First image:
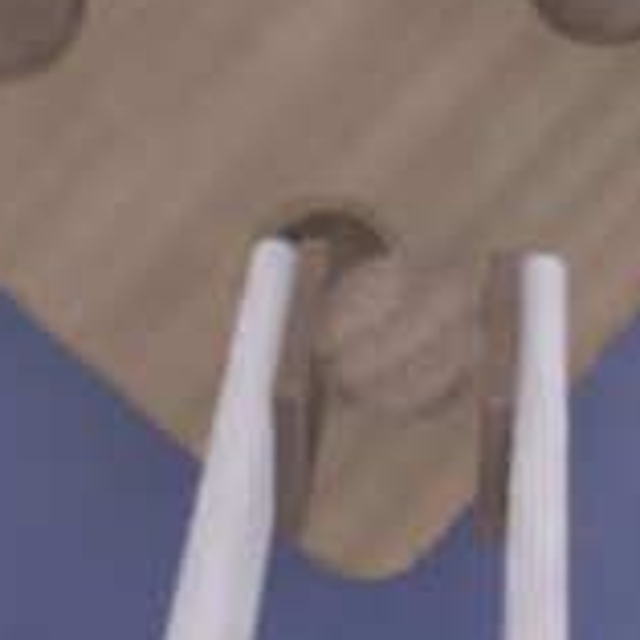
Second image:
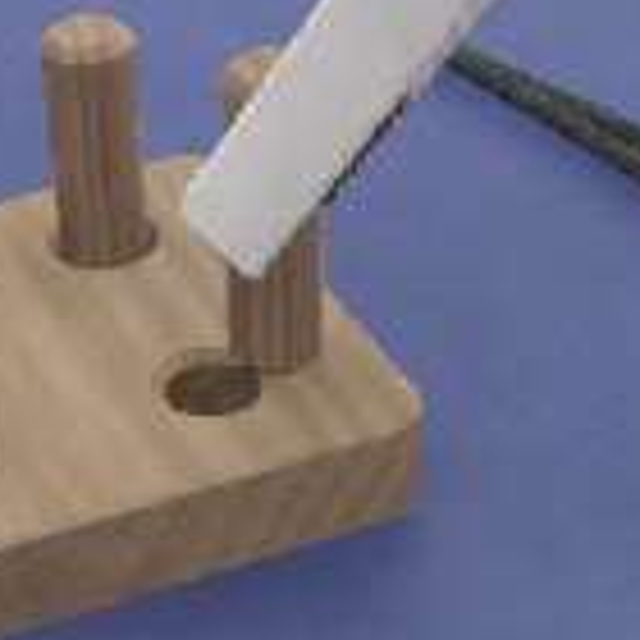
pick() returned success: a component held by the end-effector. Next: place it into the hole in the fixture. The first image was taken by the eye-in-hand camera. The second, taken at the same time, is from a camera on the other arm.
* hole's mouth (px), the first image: [325, 280]
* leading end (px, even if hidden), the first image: [415, 339]
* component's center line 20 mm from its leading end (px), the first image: [406, 340]
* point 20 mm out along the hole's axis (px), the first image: [305, 268]
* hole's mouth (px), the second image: [211, 380]
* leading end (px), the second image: [276, 353]
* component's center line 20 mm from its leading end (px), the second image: [274, 200]
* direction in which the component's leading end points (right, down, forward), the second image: [0.04, 0.69, 0.73]
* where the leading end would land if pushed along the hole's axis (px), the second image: [276, 356]
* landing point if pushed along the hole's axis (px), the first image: [415, 339]
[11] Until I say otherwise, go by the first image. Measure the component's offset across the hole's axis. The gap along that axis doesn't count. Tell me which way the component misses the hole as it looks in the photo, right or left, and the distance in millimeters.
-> Right, 7.3 millimeters
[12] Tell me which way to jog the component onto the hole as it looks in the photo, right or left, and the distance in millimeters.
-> Left, 7.3 millimeters
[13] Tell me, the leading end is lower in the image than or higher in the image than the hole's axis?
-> lower
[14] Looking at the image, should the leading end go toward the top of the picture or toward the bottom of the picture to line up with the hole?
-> up
